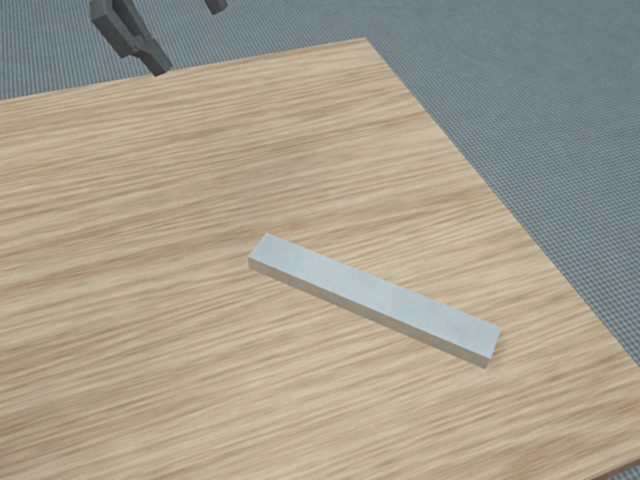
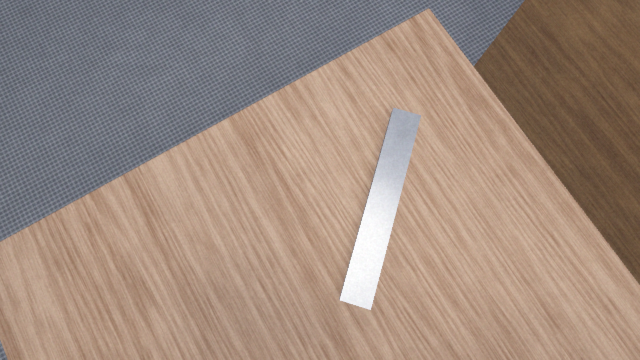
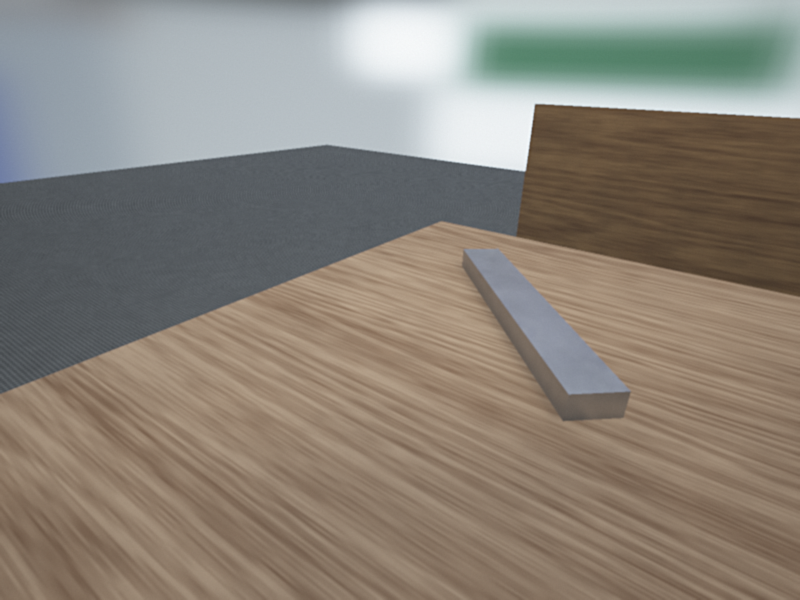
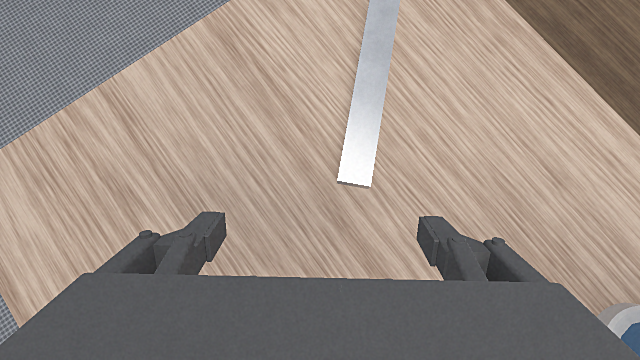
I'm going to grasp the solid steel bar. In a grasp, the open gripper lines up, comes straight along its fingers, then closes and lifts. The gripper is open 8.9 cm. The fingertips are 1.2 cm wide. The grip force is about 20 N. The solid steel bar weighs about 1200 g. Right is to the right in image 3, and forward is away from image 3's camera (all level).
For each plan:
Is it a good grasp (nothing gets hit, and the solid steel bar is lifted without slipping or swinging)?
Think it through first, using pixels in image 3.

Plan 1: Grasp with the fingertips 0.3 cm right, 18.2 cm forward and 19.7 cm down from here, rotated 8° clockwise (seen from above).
Open fingertips: [465, 311] and [575, 307]
Their height above the table: 0.9 cm
Way in: clear.
The fingers overlap it by 1.4 cm from their tips.
Width at the pads: 3.5 cm
Once gripped, the pads press on it head-on.
Weight: about 1200 g
Center of mass: [521, 310]
The pads can hold that.
Answer: Yes
